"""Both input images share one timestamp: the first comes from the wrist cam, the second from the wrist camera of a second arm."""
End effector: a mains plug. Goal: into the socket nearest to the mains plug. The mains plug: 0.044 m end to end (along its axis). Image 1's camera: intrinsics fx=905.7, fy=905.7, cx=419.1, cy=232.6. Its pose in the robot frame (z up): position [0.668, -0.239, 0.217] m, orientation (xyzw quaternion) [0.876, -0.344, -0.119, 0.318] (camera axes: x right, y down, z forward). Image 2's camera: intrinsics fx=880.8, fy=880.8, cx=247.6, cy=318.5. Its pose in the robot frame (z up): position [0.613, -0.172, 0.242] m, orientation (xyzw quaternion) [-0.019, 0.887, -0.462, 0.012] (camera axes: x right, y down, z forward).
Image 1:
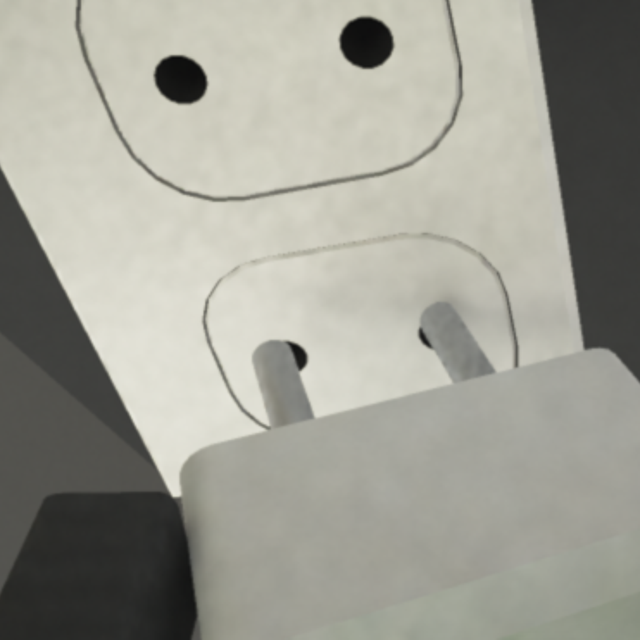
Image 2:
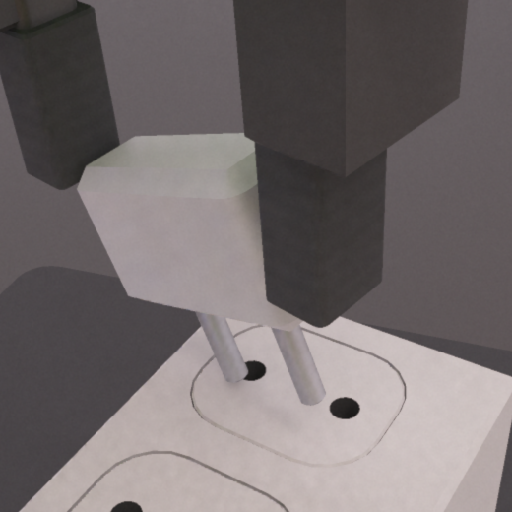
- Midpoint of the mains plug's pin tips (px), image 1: (355, 334)
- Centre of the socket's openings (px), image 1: (362, 345)
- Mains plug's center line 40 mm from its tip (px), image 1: (494, 633)
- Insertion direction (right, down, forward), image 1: [0.02, -0.54, 0.84]
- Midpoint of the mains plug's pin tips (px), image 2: (273, 387)
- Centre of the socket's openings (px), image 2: (297, 388)
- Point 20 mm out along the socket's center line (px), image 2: (292, 302)
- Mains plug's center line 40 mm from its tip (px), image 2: (186, 175)
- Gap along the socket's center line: 5 mm
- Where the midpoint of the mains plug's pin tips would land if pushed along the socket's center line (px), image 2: (275, 407)
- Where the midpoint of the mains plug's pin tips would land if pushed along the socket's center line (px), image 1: (359, 307)
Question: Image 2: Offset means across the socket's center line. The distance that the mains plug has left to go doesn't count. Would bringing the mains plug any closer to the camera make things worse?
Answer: Yes
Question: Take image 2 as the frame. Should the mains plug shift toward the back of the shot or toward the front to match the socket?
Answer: Toward the back
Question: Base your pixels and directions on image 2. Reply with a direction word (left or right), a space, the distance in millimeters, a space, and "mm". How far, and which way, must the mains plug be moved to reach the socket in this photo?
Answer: right 4 mm
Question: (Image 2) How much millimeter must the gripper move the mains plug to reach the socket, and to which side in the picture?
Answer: 4 mm to the right
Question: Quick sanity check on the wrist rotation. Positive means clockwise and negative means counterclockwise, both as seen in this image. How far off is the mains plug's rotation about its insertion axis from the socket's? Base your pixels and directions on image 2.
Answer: 10°
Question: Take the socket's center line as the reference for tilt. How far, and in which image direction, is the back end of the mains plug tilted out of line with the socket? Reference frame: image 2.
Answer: 16° to the left
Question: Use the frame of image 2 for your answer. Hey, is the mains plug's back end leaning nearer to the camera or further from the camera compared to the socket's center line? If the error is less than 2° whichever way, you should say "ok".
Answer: Further
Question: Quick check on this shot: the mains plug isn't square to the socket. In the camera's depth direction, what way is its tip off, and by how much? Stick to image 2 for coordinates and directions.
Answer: Toward the camera, 12°
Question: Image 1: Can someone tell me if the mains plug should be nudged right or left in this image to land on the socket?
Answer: It should be nudged right.
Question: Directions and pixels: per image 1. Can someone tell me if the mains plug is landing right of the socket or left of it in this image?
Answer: It's landing left of it.
